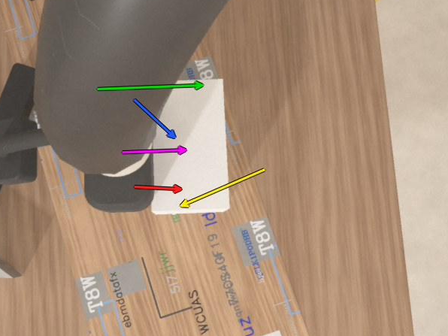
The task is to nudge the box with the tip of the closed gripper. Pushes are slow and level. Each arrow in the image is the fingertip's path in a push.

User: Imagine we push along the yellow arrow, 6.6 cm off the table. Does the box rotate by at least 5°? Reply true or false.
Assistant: true
